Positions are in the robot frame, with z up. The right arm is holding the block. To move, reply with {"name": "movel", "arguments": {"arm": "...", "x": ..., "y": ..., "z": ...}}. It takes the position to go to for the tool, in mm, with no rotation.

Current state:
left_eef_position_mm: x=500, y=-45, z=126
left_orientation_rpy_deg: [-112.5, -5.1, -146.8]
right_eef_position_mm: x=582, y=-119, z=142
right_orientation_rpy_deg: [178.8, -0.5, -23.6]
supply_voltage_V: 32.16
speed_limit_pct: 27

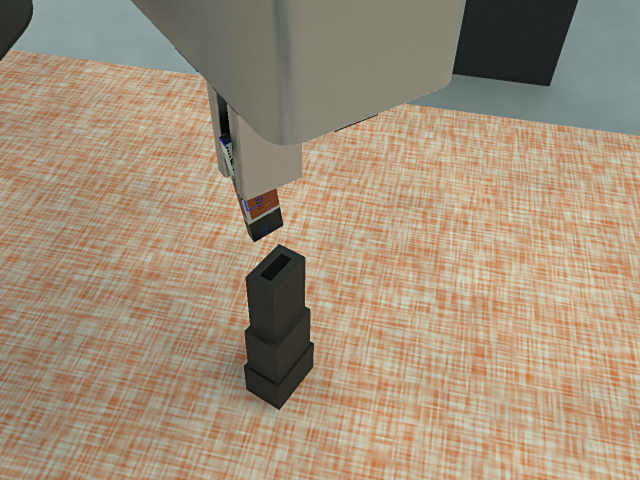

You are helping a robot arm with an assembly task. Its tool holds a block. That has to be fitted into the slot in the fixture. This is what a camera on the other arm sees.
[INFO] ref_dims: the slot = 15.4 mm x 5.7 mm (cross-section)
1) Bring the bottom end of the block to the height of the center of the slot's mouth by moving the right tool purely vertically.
{"name": "movel", "arguments": {"arm": "right", "x": 582, "y": -119, "z": 127}}

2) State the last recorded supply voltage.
32.16 V
